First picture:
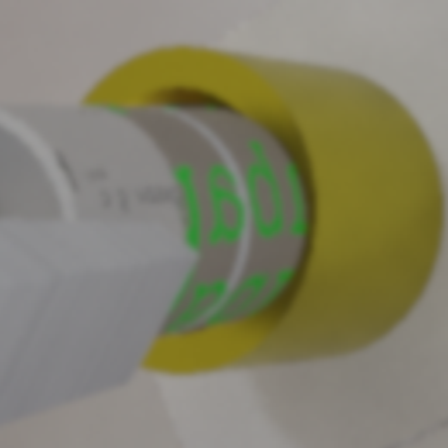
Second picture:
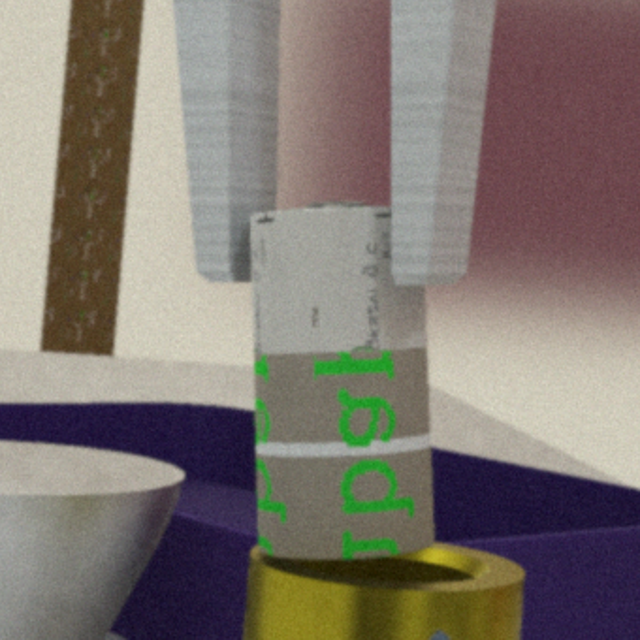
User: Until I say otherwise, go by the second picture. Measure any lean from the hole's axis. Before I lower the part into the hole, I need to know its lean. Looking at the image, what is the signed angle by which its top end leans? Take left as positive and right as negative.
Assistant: 6°

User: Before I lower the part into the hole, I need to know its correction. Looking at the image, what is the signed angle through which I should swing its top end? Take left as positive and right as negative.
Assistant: -6°

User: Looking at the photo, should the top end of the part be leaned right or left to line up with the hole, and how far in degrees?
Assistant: Right, 6°

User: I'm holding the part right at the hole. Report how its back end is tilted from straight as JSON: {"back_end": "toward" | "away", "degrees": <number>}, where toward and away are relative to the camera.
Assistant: {"back_end": "away", "degrees": 2}

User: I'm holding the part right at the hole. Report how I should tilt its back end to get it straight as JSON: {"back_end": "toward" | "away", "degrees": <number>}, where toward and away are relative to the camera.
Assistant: {"back_end": "toward", "degrees": 2}

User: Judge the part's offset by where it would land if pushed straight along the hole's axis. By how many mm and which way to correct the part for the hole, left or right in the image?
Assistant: 6.2 mm right

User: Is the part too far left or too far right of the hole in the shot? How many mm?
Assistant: Left, 6.2 mm
